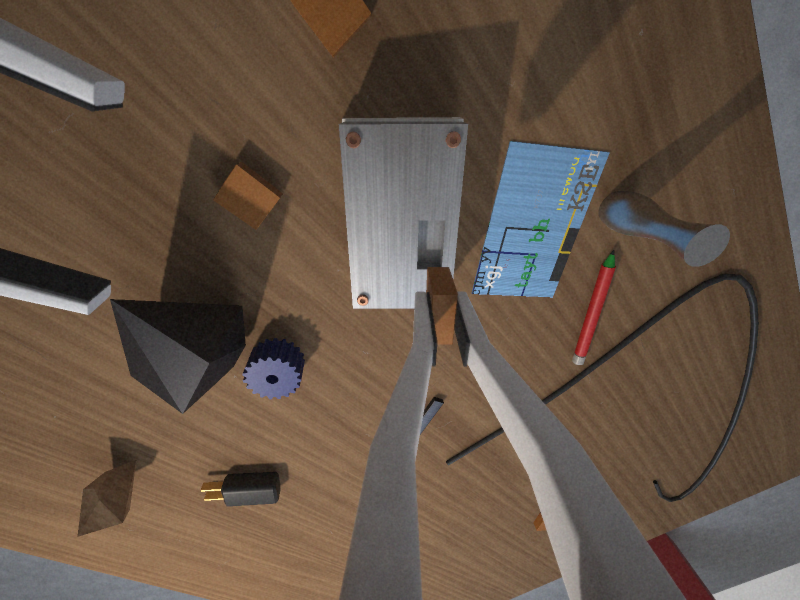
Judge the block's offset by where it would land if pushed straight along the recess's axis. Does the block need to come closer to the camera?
Yes.

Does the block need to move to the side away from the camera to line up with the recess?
No

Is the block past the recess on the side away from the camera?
Yes

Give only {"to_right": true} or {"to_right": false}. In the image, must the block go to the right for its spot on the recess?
{"to_right": true}

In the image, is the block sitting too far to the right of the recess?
No

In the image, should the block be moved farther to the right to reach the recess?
Yes
